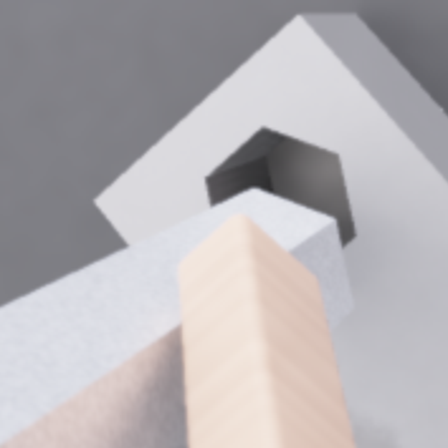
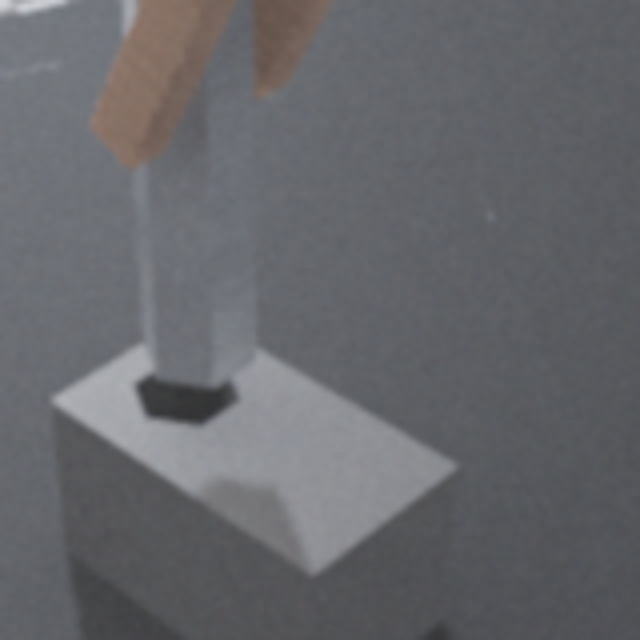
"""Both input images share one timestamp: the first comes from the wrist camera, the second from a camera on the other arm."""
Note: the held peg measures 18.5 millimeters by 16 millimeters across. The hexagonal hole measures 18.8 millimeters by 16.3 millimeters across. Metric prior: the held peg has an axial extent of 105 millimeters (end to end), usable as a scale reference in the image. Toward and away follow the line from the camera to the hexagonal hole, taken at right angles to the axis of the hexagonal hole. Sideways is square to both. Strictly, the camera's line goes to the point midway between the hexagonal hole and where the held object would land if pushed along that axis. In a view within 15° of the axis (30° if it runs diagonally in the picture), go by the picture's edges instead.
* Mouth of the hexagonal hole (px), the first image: [279, 206]
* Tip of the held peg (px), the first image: [271, 274]
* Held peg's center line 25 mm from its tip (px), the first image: [205, 320]
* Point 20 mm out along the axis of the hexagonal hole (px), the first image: [233, 229]
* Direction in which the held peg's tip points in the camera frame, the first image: [0.34, 0.06, 0.94]
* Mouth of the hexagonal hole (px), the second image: [186, 392]
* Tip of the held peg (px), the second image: [199, 352]
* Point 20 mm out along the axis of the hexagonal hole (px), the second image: [183, 294]
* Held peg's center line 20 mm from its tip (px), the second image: [195, 249]
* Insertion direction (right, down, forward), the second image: [0.05, 0.76, 0.65]
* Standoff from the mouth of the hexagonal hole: 12.6 mm
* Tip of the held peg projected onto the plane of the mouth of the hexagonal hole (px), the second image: [201, 412]
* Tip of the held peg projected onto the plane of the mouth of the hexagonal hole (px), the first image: [298, 257]

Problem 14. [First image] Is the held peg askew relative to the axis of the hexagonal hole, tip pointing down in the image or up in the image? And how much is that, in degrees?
0°

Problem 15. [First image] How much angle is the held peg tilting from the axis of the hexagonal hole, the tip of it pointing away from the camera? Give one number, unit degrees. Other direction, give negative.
-1
